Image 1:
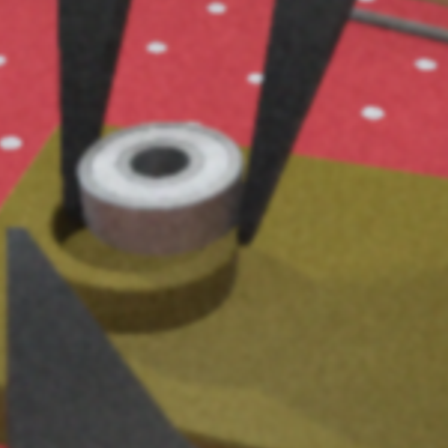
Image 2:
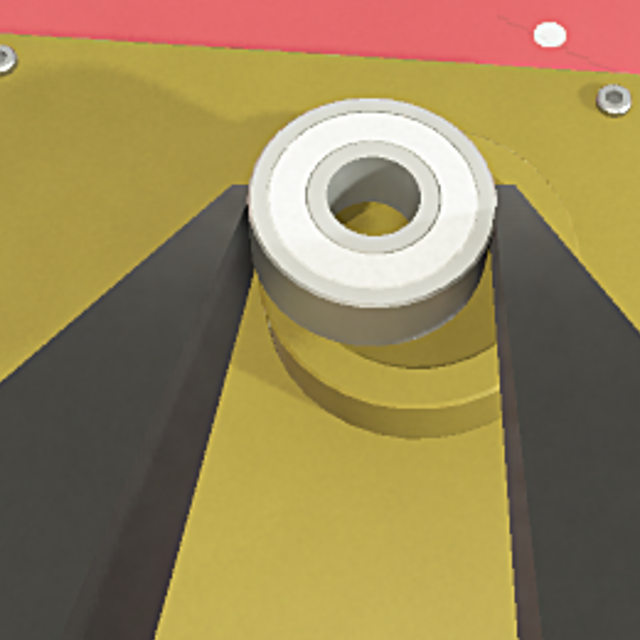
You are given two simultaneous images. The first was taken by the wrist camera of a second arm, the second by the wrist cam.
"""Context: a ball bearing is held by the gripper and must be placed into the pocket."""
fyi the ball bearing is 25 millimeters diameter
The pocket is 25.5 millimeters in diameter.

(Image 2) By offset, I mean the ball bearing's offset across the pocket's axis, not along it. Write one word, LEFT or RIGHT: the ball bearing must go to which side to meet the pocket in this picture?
RIGHT

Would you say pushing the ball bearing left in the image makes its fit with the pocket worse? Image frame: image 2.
Yes

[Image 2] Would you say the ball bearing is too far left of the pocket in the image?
Yes

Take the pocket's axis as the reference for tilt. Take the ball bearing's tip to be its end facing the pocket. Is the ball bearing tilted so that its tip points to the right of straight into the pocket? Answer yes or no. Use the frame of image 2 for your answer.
no

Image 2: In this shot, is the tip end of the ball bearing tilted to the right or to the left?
It's tilted to the left.

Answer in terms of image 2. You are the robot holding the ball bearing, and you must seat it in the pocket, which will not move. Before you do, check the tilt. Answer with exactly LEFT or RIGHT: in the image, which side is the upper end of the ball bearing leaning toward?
RIGHT
